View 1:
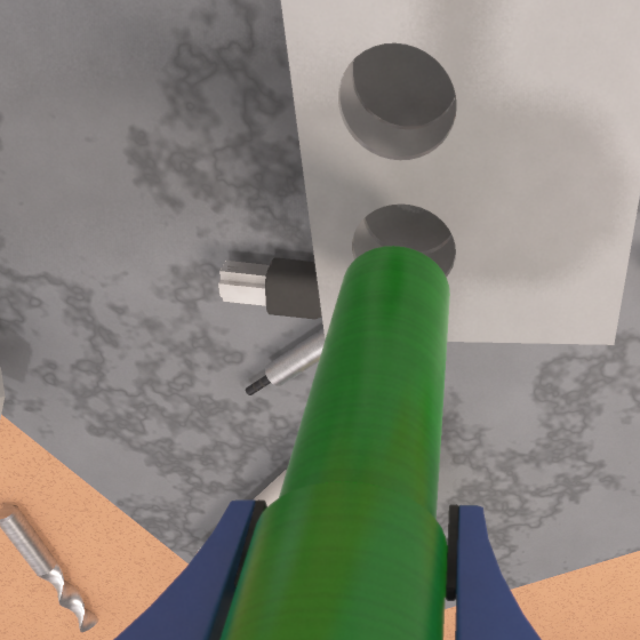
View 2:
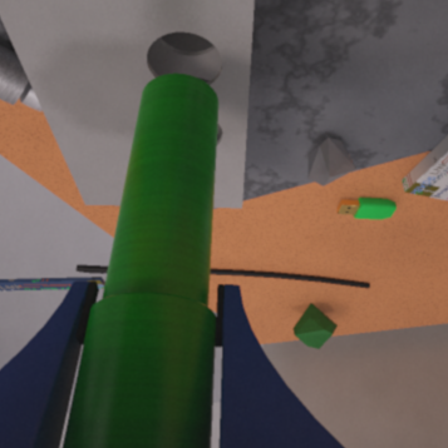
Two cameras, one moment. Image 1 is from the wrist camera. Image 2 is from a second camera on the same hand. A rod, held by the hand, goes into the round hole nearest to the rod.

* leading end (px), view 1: (396, 293)
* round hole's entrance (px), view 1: (404, 251)
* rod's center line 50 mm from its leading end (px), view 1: (369, 445)
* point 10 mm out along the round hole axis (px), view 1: (400, 271)
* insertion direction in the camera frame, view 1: [0.00, -0.58, 0.81]
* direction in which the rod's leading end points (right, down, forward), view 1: [0.00, -0.58, 0.81]
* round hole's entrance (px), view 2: (184, 63)
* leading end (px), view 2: (180, 102)
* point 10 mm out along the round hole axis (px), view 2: (182, 82)
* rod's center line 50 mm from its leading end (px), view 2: (164, 235)
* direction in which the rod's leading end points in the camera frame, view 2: [0.01, -0.80, 0.60]
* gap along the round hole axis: 20 mm
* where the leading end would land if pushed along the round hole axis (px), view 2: (185, 63)
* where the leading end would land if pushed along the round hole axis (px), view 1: (403, 251)
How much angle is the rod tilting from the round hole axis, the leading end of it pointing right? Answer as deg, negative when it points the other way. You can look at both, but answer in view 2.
0.0
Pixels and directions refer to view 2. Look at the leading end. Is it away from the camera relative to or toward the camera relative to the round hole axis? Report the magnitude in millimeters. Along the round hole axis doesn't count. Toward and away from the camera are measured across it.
0 mm
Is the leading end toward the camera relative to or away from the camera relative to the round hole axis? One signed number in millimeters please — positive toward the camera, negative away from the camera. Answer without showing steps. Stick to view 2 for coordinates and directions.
0
